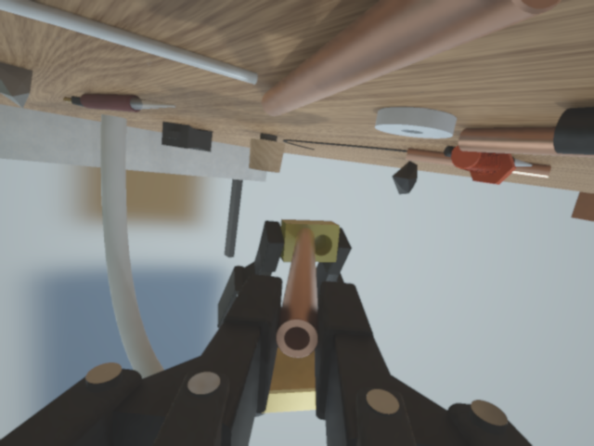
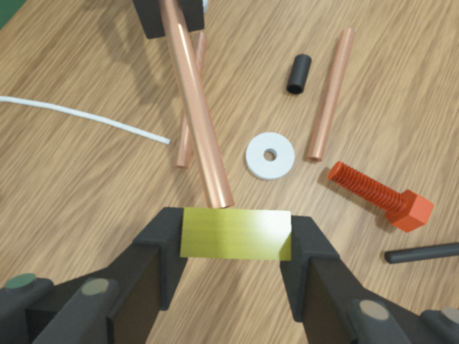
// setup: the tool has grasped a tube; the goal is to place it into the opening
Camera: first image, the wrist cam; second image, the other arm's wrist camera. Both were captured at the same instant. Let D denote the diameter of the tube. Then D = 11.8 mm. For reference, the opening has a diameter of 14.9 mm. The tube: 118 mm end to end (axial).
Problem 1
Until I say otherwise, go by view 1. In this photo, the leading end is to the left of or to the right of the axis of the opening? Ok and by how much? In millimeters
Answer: left, 12 mm
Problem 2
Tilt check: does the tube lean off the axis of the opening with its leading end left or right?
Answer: right
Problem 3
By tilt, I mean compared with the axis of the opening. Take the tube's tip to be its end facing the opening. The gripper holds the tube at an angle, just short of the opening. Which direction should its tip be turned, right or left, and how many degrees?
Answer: Left, 17 degrees
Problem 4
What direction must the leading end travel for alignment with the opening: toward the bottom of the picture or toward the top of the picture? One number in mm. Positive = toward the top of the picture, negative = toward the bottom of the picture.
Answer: -7
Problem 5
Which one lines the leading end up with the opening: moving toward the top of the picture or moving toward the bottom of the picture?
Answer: down
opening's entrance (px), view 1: (322, 245)
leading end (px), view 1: (305, 236)
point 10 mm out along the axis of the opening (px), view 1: (327, 249)
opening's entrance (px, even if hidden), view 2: (253, 212)
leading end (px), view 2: (221, 208)
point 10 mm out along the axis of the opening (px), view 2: (253, 188)
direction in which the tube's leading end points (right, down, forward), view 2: [0.26, 0.94, -0.22]
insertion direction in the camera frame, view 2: [-0.04, 0.97, -0.25]
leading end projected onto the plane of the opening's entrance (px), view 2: (221, 212)
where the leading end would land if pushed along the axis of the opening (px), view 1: (304, 236)
